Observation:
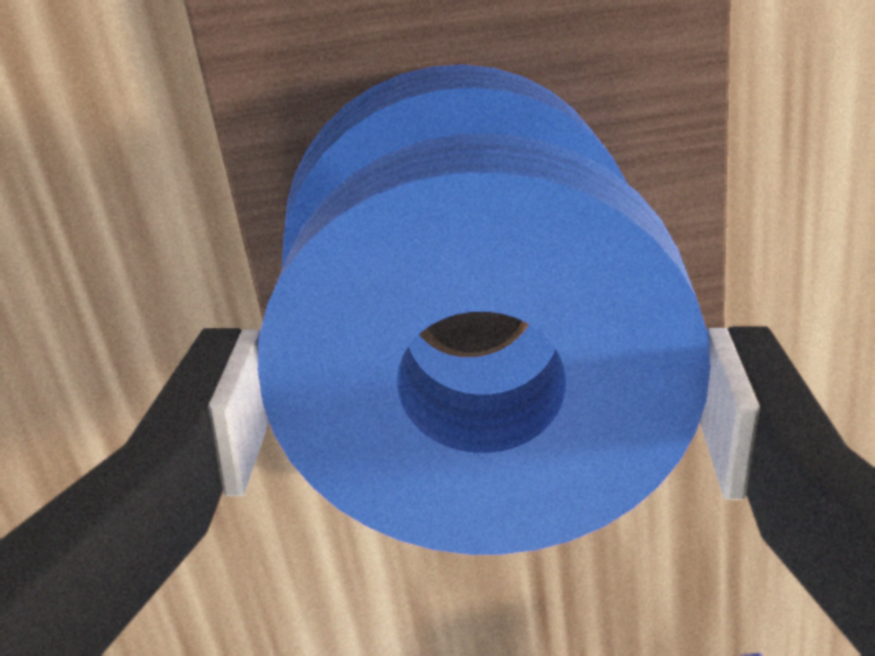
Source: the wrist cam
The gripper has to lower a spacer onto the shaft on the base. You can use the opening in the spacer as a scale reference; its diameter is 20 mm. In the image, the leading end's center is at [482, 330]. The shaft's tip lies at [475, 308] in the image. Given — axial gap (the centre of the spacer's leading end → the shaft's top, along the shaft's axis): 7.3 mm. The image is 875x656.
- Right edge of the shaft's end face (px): [524, 294]
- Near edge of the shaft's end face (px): [462, 263]
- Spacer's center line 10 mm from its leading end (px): [481, 371]
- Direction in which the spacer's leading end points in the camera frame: [0.05, -0.49, 0.87]
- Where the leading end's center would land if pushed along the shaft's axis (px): [474, 304]
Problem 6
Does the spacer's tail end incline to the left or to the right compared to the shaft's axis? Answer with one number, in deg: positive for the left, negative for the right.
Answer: 8.3
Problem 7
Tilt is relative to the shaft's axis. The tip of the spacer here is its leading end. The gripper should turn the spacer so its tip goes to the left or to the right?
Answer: So the tip goes to the left.
